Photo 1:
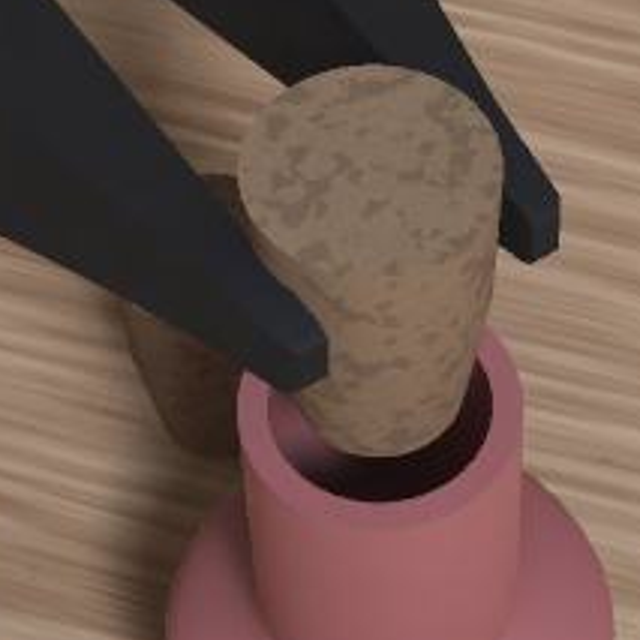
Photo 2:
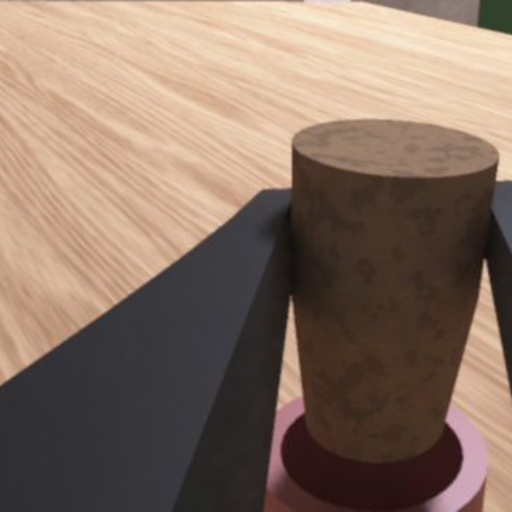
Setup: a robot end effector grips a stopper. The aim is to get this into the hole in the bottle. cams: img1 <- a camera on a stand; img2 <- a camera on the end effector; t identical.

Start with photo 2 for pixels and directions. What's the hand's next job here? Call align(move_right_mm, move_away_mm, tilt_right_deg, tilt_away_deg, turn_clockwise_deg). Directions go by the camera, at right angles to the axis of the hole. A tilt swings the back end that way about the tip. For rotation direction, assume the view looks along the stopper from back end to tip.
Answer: align(0.0, -0.1, 0, 0, 0)

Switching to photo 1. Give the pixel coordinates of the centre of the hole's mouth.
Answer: (379, 404)

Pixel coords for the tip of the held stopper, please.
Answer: (379, 382)

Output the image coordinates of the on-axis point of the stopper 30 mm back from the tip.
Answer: (372, 209)

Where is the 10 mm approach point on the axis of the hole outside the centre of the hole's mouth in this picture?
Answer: (377, 351)

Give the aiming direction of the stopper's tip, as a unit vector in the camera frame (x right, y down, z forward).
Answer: [0.03, 0.65, 0.76]

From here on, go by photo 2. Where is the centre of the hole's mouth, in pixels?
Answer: (372, 447)

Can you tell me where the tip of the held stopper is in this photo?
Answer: (375, 418)

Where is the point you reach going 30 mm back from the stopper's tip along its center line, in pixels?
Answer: (392, 197)

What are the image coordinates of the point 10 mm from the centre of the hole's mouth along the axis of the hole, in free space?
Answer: (378, 378)

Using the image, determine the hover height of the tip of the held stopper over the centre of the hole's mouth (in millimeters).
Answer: 4 mm

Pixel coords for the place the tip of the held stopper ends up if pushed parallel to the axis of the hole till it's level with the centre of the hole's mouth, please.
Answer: (372, 446)

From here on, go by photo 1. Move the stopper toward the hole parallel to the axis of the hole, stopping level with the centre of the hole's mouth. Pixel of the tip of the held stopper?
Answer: (380, 404)
